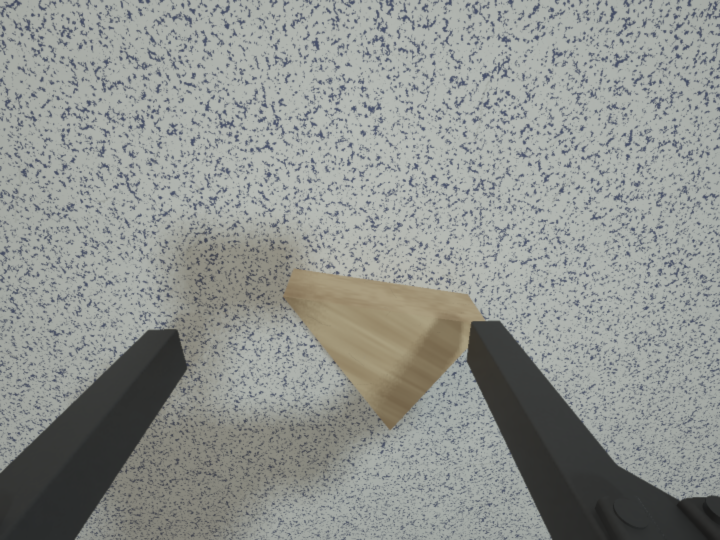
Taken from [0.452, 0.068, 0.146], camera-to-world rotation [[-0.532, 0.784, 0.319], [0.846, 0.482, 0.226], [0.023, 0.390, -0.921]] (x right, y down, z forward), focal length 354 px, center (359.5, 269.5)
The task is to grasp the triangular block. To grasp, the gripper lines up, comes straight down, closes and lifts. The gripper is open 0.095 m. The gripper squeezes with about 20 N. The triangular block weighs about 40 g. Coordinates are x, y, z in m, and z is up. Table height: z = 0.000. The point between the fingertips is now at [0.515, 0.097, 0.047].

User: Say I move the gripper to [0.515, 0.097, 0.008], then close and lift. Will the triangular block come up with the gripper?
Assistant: No

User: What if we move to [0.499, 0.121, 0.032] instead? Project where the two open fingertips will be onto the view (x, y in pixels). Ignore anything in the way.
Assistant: [279, 321] and [532, 314]

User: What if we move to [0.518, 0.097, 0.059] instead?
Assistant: [162, 380] and [473, 371]

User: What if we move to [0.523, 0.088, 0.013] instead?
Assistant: [191, 305] and [416, 299]
